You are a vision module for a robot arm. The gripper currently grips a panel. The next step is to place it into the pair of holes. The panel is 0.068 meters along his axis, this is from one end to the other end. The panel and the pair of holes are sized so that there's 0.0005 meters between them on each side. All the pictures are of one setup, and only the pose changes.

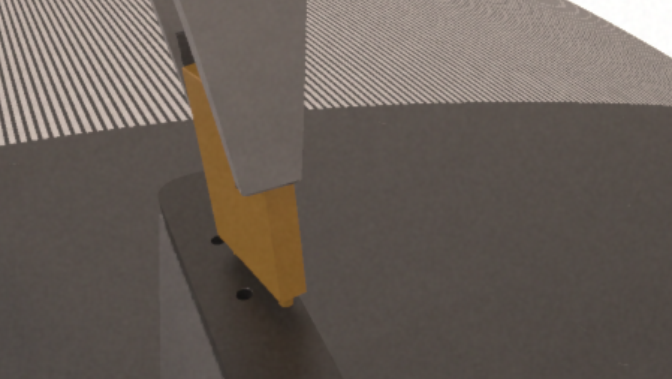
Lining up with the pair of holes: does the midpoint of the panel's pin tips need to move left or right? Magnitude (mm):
9.4 mm left
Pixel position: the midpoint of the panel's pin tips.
x=262, y=276
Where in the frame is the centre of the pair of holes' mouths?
x=230, y=265
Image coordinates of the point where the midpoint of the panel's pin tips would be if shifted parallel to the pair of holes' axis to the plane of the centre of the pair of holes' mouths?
x=262, y=277

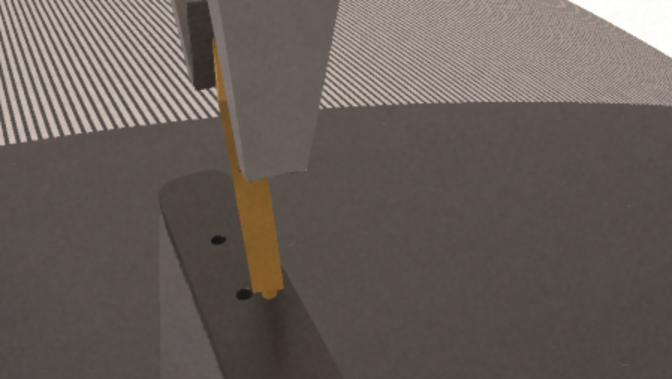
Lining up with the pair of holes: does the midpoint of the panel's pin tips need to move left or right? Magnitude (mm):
11.1 mm left
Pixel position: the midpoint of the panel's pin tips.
x=265, y=262
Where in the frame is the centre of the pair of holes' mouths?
x=230, y=265
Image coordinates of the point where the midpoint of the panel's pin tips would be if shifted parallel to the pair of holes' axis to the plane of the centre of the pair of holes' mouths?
x=268, y=278

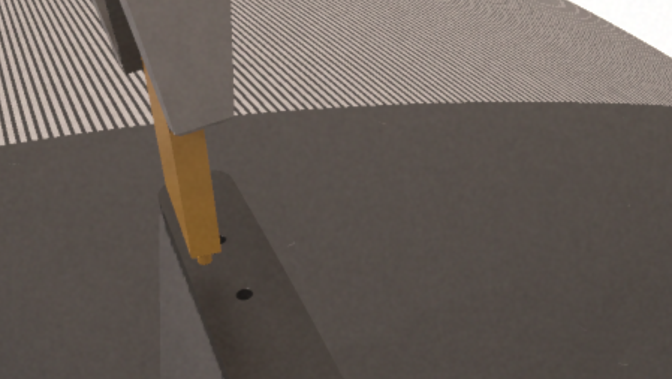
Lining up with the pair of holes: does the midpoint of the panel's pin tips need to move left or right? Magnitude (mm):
9.2 mm right
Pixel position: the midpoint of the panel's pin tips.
x=194, y=232
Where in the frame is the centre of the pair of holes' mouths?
x=230, y=265
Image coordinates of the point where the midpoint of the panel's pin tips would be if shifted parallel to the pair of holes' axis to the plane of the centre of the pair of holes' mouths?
x=203, y=273

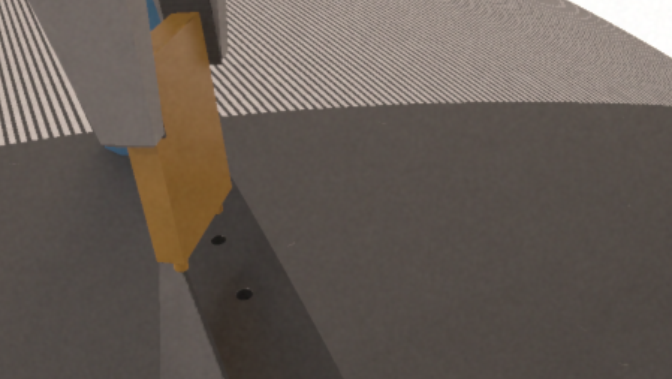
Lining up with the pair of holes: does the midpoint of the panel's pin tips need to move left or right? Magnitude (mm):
7.9 mm right
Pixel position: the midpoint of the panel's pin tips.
x=200, y=239
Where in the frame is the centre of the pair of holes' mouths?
x=230, y=265
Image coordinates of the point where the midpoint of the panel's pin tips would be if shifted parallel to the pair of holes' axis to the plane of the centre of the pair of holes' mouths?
x=207, y=272

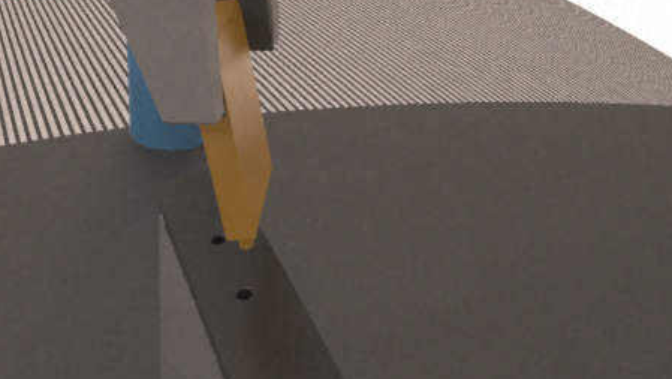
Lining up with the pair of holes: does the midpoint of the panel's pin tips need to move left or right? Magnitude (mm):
10.3 mm left
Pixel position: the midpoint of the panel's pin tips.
x=254, y=218
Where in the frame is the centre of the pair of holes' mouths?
x=230, y=265
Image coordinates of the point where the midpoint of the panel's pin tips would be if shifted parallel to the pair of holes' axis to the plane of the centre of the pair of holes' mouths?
x=258, y=245

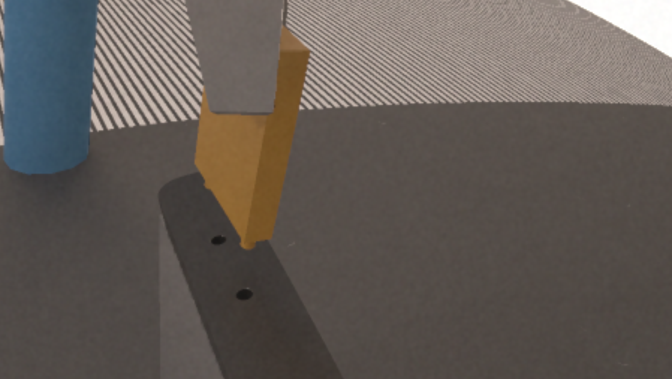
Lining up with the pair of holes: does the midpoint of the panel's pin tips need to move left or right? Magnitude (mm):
2.3 mm left
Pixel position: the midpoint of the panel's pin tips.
x=228, y=215
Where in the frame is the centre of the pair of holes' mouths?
x=230, y=265
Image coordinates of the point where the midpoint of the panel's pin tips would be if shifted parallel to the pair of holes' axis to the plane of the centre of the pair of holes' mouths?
x=236, y=259

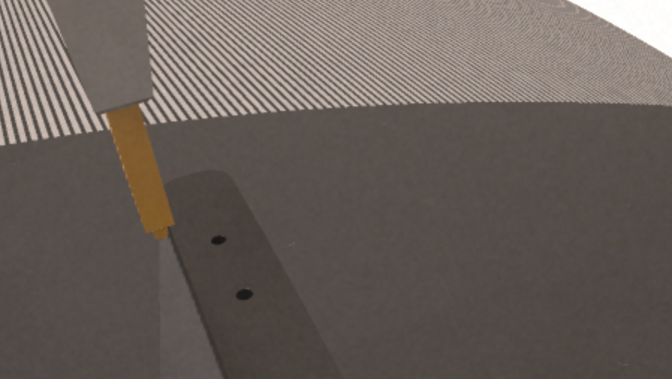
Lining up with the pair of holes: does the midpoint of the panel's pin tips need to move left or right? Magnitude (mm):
20.8 mm right
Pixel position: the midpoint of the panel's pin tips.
x=152, y=210
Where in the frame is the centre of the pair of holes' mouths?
x=230, y=265
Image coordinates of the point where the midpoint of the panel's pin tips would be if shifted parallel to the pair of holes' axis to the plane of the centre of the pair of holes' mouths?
x=165, y=260

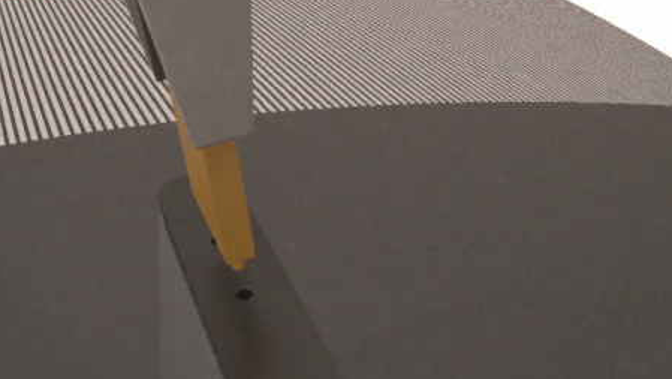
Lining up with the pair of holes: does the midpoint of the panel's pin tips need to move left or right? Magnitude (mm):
0.0 mm
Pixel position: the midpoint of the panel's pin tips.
x=225, y=239
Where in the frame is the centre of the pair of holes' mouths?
x=230, y=265
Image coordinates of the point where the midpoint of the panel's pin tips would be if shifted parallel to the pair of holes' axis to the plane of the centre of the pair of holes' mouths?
x=230, y=265
